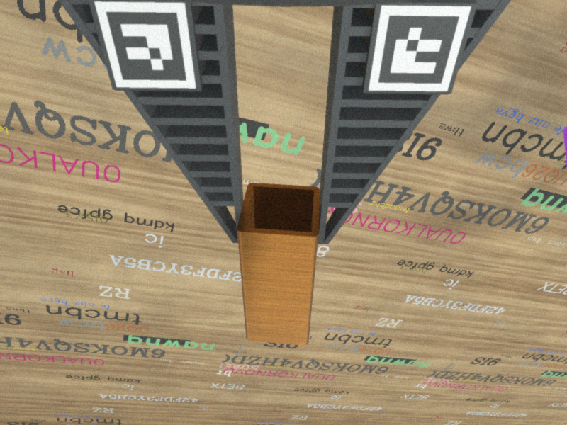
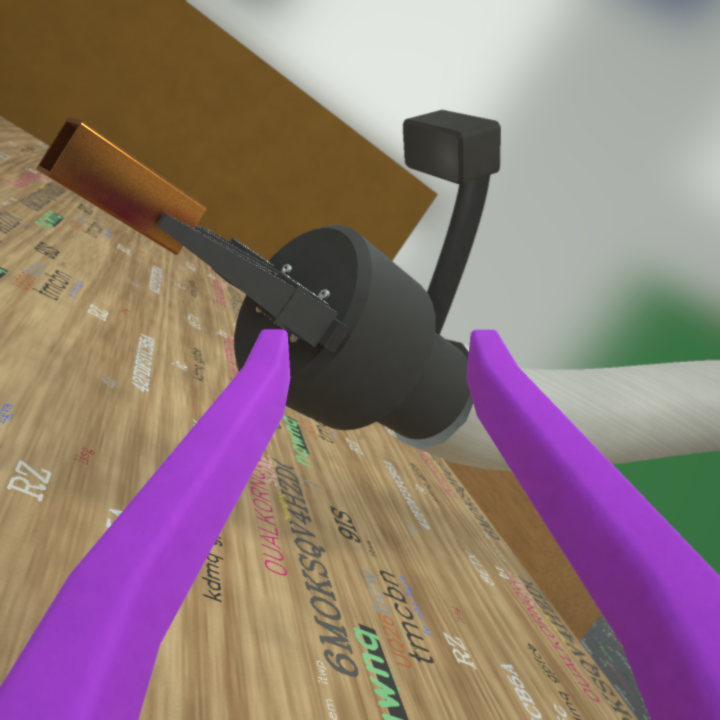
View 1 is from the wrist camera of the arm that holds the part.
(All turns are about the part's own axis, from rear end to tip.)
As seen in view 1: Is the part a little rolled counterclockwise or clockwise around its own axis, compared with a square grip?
Clockwise
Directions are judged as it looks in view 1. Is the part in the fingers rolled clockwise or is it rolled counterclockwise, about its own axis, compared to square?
Clockwise
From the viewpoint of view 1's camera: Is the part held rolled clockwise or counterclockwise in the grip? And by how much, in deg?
Clockwise, 5 degrees
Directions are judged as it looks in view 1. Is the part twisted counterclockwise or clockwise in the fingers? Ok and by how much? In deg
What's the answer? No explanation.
Clockwise, 5 degrees
